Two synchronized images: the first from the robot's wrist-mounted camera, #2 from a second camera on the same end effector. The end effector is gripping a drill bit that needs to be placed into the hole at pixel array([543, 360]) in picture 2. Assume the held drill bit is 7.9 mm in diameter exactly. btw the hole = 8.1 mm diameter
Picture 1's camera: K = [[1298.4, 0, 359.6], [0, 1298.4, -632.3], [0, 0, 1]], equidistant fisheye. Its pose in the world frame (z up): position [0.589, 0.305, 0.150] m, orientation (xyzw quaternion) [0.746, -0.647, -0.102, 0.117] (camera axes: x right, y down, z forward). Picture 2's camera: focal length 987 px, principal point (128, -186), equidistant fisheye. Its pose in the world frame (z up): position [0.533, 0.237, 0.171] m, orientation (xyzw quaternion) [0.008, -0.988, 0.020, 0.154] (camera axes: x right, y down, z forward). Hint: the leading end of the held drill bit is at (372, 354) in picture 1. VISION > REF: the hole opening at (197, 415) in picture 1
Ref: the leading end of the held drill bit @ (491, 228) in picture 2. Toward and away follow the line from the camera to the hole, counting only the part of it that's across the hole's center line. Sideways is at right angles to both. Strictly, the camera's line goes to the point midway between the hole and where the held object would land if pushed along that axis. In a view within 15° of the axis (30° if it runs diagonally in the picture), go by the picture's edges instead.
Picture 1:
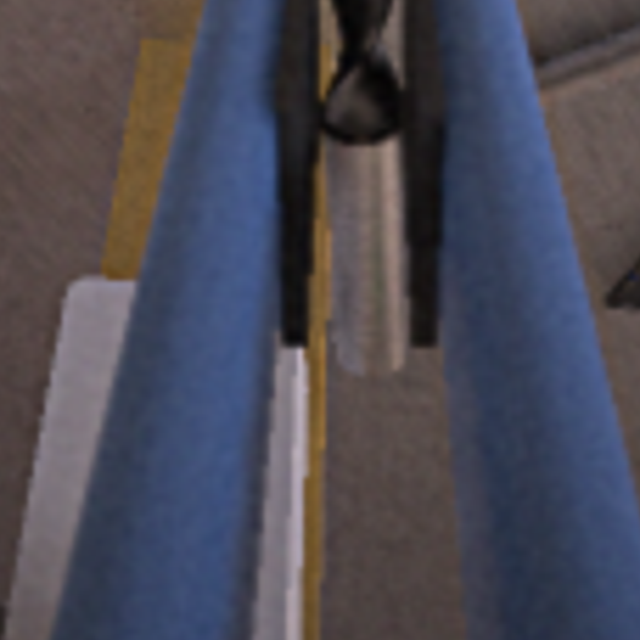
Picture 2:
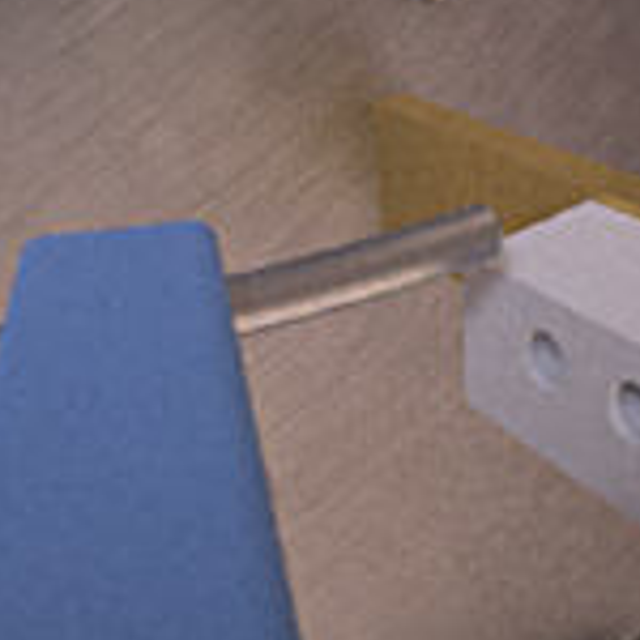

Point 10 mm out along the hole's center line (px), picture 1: (187, 376)
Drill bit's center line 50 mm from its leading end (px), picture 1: (357, 31)
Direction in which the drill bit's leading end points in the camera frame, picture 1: [0.03, 0.98, 0.17]
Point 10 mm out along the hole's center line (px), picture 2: (484, 389)
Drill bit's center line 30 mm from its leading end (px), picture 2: (274, 295)
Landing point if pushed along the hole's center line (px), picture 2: (509, 221)
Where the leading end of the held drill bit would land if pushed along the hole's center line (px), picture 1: (372, 366)

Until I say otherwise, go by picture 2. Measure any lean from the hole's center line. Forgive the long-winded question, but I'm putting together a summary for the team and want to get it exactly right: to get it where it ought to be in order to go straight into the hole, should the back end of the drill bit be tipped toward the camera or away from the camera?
Toward

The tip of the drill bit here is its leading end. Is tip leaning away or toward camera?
toward

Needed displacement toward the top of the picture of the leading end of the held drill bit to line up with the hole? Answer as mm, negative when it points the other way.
-19.6

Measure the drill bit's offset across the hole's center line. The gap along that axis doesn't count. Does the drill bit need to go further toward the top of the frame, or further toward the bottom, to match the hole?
Further toward the bottom
